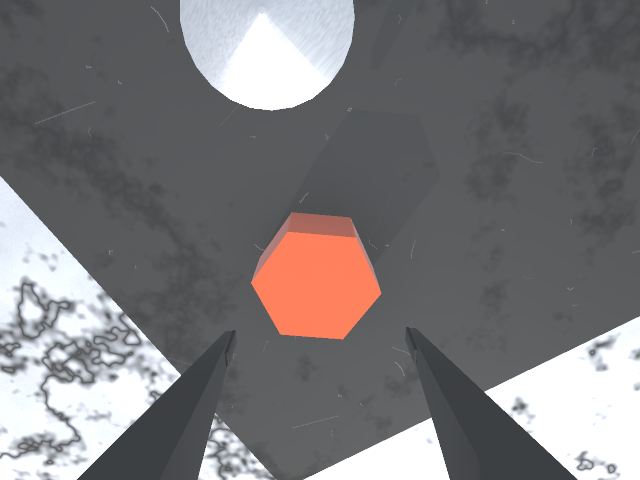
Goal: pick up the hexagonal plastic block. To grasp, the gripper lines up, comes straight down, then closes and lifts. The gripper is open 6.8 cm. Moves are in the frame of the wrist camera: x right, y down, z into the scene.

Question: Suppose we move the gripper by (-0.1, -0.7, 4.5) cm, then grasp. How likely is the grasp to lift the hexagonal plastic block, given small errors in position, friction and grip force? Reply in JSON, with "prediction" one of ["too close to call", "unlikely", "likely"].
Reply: {"prediction": "too close to call"}
